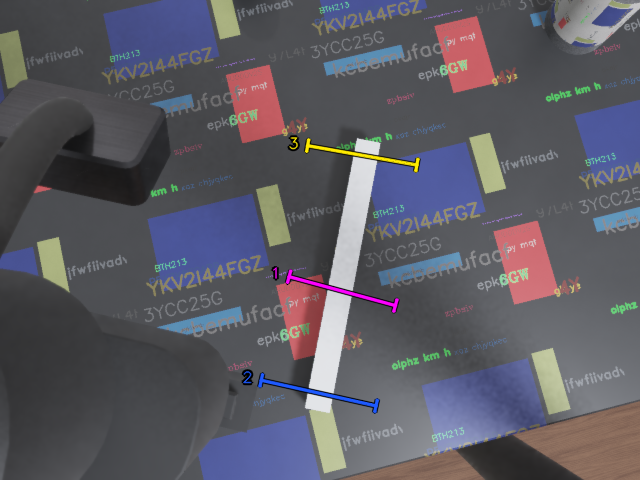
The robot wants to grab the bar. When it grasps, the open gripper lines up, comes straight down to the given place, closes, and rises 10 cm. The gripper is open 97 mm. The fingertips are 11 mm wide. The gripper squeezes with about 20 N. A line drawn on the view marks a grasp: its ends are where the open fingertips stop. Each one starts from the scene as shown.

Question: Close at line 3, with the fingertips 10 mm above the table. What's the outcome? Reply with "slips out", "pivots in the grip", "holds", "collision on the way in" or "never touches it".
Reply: holds

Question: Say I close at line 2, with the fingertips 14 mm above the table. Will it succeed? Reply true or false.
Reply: true
